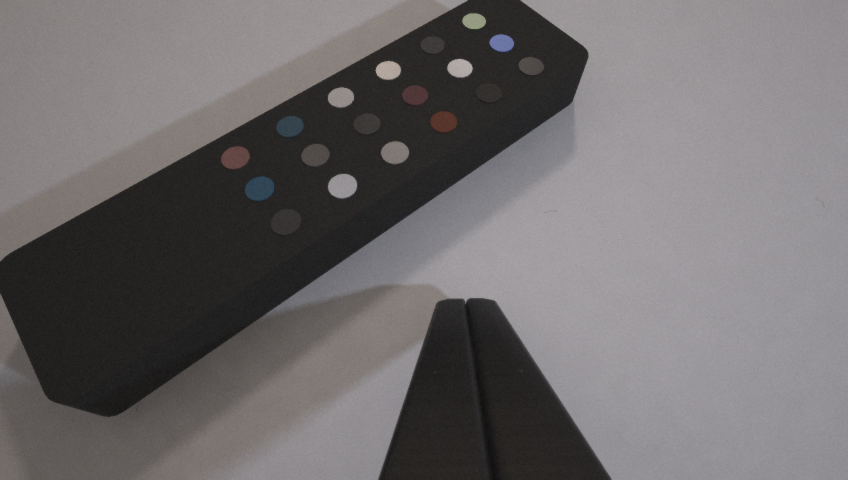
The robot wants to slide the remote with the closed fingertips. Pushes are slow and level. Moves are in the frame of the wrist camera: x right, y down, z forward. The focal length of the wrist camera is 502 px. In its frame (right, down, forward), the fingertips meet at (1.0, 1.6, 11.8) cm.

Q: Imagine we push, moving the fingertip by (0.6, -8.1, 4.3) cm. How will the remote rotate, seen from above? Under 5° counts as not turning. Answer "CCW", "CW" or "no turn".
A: CCW

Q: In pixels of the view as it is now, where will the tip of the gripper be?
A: (473, 37)

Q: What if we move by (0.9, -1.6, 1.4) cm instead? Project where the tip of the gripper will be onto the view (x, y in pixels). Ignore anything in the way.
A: (496, 239)

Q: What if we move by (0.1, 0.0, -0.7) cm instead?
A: (471, 311)
